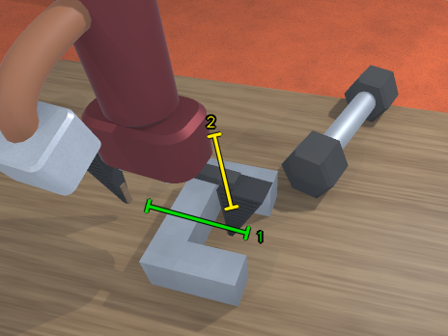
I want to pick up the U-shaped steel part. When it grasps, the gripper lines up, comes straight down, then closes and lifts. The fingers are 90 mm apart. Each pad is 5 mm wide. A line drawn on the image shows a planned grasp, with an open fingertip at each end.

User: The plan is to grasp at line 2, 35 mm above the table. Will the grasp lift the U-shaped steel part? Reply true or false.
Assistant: false
